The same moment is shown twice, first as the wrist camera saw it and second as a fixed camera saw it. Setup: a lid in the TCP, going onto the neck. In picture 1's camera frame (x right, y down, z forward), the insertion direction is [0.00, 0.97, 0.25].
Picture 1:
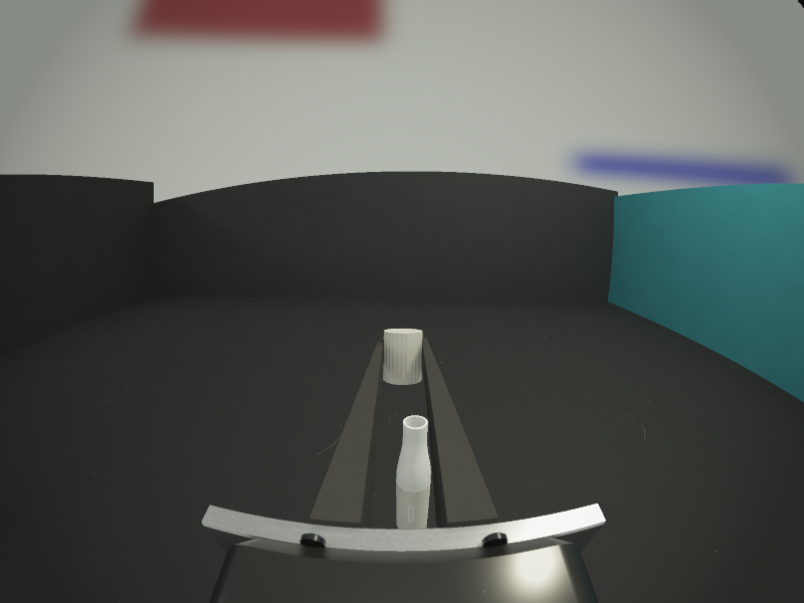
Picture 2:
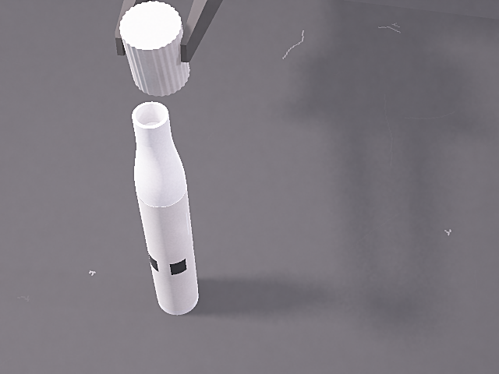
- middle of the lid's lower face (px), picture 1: (402, 379)
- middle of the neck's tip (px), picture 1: (415, 421)
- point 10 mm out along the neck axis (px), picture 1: (415, 404)
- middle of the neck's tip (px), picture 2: (150, 114)
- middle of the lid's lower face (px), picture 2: (161, 72)
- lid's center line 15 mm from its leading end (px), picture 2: (154, 41)
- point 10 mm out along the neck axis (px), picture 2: (146, 93)
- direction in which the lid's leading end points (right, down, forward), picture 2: [0.03, 0.46, 0.89]
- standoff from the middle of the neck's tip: 22 mm
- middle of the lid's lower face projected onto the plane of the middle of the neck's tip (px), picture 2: (167, 121)
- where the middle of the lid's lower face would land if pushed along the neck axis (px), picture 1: (402, 419)

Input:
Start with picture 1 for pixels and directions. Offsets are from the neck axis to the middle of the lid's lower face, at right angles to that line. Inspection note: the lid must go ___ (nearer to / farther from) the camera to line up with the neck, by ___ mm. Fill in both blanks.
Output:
Nearer to, 2 mm

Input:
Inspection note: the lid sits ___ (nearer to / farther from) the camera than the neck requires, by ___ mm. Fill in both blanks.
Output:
Farther from, 2 mm

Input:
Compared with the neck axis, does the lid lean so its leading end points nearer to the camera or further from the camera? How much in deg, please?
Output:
10° nearer

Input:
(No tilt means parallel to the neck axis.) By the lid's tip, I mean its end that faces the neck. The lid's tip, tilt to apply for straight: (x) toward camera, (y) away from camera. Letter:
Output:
y

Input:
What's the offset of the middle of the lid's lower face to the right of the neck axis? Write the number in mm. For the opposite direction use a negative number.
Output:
-6
